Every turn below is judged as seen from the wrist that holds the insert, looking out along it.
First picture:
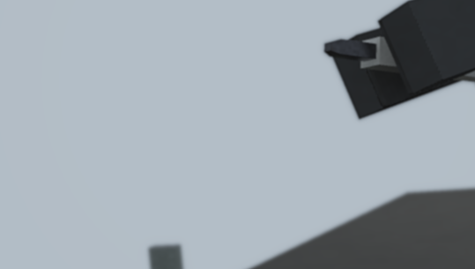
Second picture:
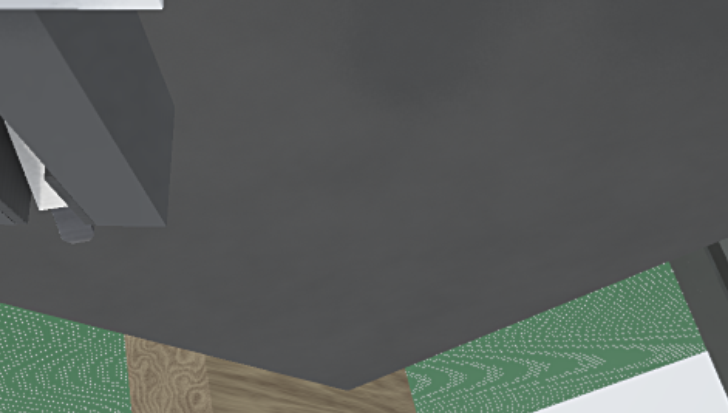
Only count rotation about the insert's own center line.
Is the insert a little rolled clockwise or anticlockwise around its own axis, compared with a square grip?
Anticlockwise

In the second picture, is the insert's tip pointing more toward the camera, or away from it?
Away
